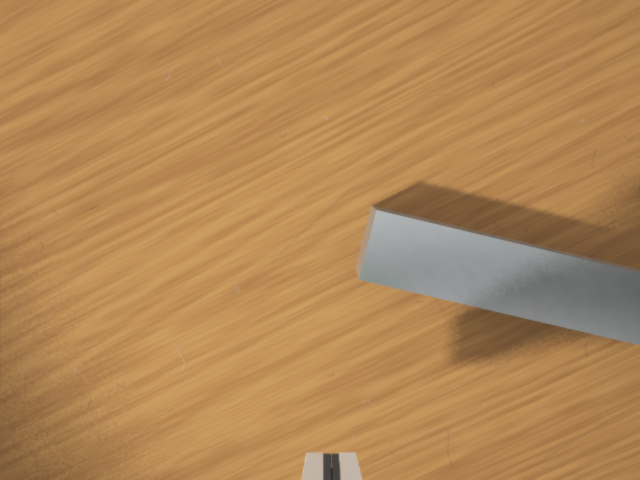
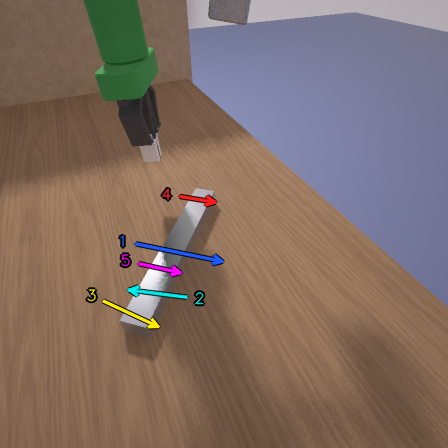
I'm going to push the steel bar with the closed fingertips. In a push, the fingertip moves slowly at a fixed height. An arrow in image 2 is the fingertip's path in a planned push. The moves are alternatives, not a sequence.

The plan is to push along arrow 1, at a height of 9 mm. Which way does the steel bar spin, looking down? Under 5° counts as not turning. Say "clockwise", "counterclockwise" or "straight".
counterclockwise

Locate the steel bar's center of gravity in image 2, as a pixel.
[177, 248]

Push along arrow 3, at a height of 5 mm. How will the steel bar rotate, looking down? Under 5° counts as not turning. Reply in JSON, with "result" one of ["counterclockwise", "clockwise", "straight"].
{"result": "counterclockwise"}

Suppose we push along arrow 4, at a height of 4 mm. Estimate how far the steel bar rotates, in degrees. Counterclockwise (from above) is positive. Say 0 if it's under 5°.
-16

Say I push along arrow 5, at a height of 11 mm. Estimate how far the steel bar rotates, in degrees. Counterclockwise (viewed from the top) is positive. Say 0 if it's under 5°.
22
